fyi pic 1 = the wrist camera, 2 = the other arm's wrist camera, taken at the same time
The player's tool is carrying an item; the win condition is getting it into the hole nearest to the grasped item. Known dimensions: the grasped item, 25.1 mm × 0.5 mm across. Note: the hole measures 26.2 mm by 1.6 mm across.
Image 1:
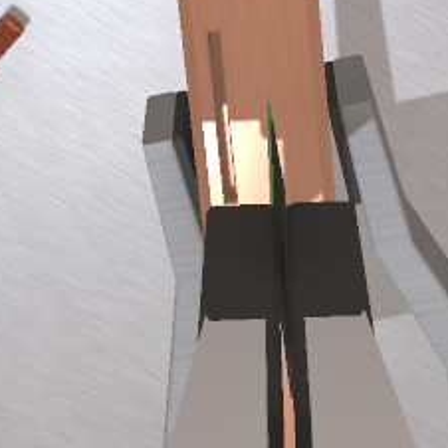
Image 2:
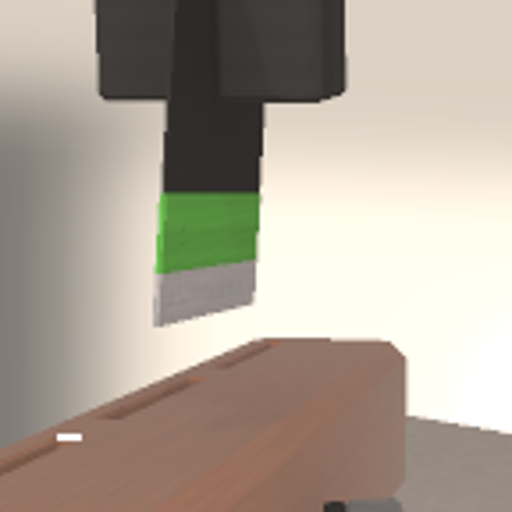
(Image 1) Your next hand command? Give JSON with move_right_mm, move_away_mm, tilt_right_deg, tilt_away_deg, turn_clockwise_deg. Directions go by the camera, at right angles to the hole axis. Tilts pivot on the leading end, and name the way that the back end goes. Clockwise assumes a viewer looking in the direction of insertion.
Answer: {"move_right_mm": -7.4, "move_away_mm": -5.8, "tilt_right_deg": -3, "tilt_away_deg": 1, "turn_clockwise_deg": -3}

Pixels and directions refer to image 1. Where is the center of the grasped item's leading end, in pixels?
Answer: [270, 179]

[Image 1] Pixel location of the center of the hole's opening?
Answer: [222, 118]

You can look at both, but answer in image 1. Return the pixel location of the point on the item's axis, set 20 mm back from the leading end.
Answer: [279, 240]

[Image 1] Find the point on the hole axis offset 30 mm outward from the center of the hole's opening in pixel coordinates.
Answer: [212, 202]

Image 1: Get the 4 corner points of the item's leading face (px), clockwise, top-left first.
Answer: [265, 98], [269, 98], [275, 258], [272, 258]

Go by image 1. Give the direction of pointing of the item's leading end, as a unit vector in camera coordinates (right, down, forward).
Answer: [-0.04, -0.21, 0.98]

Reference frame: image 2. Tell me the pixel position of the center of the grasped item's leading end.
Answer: [208, 314]

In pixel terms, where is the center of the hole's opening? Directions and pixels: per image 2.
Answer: [155, 396]

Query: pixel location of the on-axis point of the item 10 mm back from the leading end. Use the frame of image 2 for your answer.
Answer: [215, 193]

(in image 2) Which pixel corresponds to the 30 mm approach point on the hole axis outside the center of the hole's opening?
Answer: [156, 52]

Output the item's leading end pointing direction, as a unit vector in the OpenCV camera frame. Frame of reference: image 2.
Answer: [-0.07, 1.00, 0.06]

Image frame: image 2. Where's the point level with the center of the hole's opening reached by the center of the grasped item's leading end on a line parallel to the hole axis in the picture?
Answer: [207, 410]

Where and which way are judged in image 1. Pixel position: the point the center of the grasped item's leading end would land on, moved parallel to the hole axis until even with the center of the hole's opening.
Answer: [270, 158]
